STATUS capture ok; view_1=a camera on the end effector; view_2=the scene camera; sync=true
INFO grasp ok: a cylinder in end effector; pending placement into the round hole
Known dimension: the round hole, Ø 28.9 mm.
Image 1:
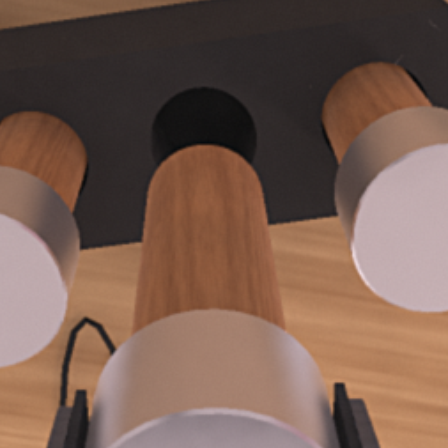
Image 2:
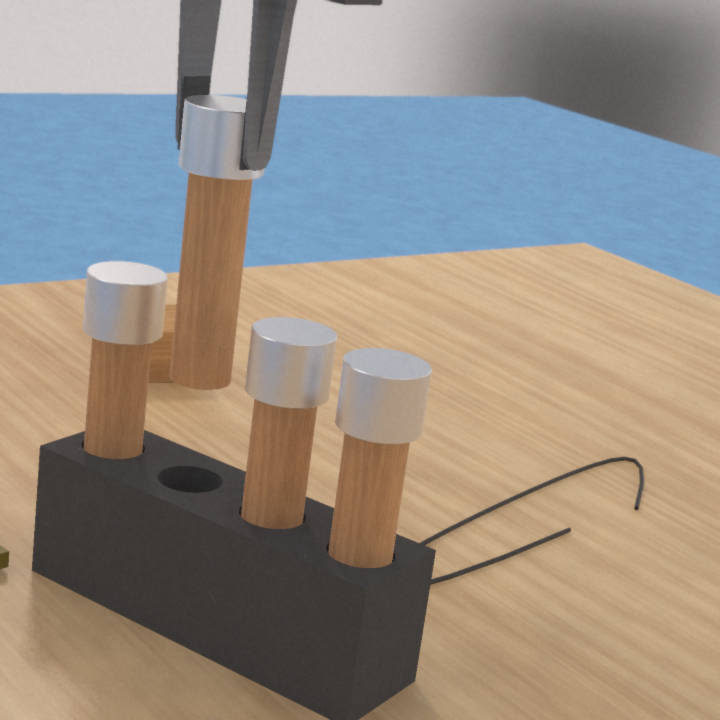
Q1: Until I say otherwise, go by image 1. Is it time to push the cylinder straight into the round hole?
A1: Yes. It's lined up and straight, so guide it straight in.
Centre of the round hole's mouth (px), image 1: (203, 141)
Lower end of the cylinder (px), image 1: (205, 201)
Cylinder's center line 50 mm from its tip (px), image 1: (207, 294)
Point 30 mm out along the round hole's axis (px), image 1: (204, 177)
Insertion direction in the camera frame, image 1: [-0.02, -0.51, 0.86]
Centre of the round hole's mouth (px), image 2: (190, 479)
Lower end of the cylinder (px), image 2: (200, 378)
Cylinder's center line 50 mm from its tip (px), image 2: (211, 268)
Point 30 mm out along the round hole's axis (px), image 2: (196, 416)
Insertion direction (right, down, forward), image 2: [-0.13, 0.94, 0.32]
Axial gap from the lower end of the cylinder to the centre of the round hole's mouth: 4.75 cm
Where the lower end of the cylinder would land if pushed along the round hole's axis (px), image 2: (190, 479)
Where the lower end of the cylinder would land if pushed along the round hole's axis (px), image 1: (203, 141)
